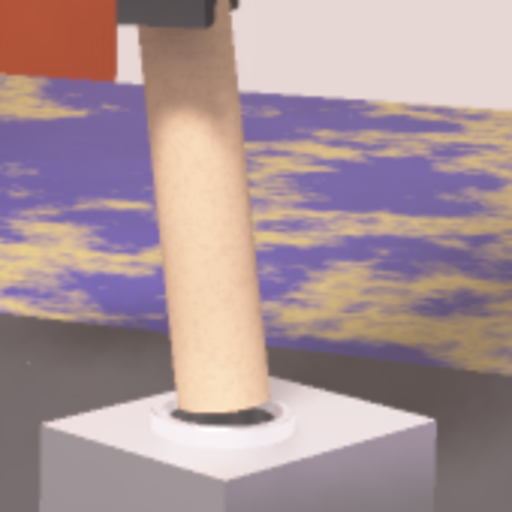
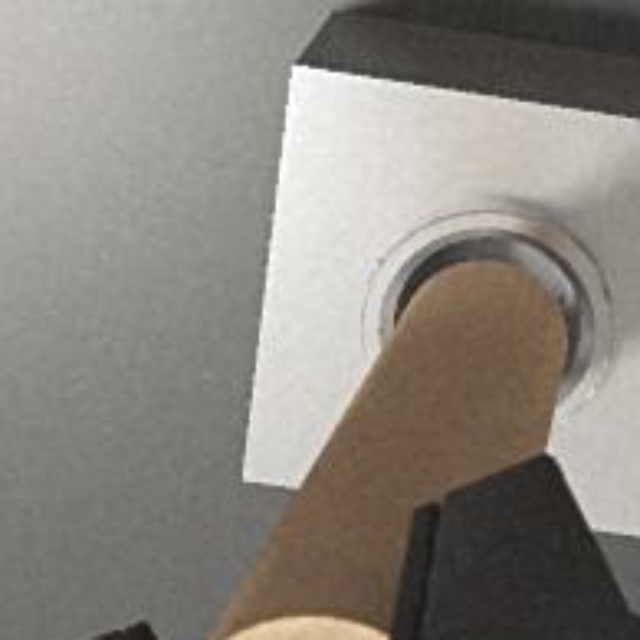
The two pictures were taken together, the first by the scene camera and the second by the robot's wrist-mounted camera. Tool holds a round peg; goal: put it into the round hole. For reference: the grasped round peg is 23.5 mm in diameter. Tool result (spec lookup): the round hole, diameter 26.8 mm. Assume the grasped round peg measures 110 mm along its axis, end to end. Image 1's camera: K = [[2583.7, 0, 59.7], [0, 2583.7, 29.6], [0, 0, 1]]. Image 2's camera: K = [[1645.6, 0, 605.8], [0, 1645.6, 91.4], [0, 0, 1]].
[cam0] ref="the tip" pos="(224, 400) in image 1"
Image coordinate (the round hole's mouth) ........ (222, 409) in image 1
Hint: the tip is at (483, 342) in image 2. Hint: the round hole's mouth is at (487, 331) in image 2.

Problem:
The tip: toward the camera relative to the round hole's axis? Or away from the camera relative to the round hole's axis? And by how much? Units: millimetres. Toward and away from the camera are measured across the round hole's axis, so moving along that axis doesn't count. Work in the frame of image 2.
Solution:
Away, 1 mm
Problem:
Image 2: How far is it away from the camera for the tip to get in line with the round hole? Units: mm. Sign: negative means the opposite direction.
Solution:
-1
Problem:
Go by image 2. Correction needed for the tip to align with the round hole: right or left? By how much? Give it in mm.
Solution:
0 mm
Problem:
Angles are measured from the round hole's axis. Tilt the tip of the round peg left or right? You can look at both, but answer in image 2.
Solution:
Left
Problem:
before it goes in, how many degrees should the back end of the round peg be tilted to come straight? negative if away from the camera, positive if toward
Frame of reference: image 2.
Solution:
-6°
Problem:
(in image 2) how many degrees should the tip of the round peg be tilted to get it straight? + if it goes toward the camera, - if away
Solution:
+6°
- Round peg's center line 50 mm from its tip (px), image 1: (203, 205)
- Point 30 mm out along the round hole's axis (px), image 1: (225, 293)
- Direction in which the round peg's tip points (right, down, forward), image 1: [0.11, 0.99, 0.10]
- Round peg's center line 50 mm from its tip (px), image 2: (432, 472)
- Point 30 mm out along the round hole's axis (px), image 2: (474, 424)
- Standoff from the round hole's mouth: 3 mm
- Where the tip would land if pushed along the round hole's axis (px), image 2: (484, 334)
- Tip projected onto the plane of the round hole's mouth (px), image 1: (223, 410)
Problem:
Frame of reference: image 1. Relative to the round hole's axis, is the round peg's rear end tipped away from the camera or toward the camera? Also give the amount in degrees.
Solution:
Away, 1°
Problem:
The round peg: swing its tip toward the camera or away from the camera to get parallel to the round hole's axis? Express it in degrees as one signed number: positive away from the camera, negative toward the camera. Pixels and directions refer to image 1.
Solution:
1
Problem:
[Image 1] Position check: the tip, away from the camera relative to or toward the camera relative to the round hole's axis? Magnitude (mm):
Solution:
Toward, 1 mm
